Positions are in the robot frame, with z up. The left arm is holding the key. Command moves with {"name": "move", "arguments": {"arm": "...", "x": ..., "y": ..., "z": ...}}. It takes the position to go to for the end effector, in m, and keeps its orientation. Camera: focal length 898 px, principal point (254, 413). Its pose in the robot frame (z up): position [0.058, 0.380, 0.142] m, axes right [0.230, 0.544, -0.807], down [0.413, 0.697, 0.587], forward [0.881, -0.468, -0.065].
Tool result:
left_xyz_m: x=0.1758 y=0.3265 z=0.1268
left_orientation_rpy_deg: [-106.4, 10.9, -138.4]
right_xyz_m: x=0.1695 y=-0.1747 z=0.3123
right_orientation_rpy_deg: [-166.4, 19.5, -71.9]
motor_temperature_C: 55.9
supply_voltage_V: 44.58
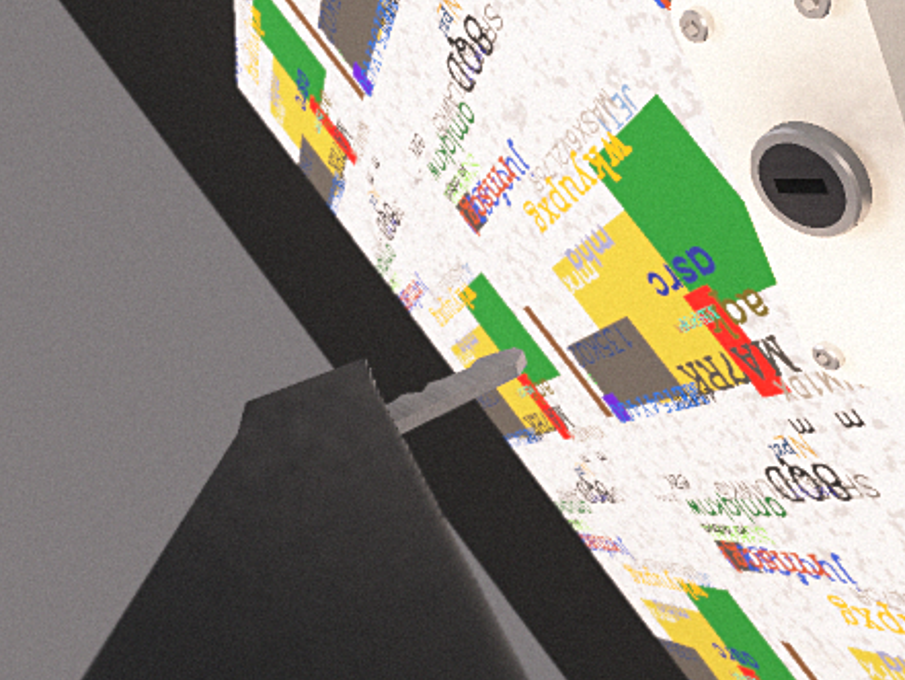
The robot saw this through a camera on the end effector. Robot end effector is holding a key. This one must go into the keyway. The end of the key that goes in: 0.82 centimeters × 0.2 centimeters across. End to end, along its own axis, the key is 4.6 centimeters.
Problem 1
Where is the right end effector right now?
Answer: x=0.1695 y=-0.1747 z=0.3123
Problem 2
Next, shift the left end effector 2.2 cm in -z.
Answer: {"name": "move", "arguments": {"arm": "left", "x": 0.1758, "y": 0.3265, "z": 0.1048}}
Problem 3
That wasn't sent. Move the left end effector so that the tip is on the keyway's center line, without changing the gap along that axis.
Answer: {"name": "move", "arguments": {"arm": "left", "x": 0.1762, "y": 0.3310, "z": 0.1268}}
